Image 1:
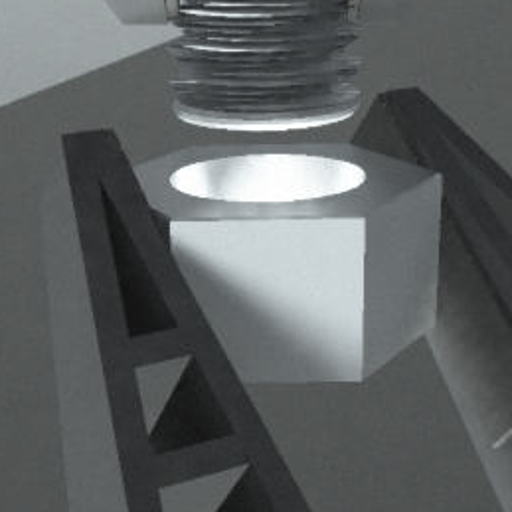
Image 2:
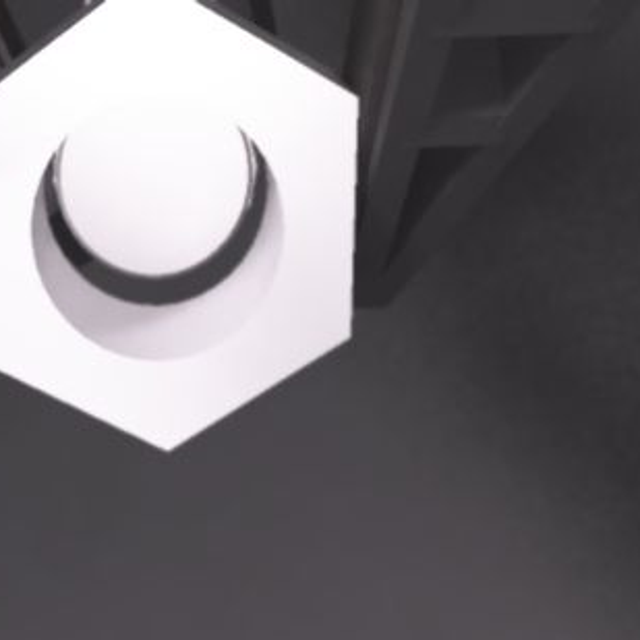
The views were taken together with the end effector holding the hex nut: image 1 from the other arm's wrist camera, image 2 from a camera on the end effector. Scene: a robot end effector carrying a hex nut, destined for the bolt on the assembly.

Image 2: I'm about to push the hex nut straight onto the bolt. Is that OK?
Yes. It's lined up and straight, so push it straight on.
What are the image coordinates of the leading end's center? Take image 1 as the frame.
[267, 176]
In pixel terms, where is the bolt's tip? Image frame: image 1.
[265, 112]
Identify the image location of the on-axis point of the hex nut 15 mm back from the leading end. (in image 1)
[269, 310]
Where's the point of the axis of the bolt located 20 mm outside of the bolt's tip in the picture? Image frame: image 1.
[268, 295]
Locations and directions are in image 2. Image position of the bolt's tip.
[154, 178]
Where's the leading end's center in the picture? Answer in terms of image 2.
[155, 192]
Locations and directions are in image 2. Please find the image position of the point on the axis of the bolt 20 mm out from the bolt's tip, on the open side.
[155, 225]
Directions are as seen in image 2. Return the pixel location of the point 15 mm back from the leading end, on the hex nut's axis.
[157, 229]
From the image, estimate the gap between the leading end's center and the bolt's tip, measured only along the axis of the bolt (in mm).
7 mm
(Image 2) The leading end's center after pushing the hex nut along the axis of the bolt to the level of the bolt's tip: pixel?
[155, 177]
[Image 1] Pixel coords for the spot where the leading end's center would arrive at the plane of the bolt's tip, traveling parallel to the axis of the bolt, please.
[266, 112]
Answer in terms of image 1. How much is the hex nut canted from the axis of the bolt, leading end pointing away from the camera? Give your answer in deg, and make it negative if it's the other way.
0
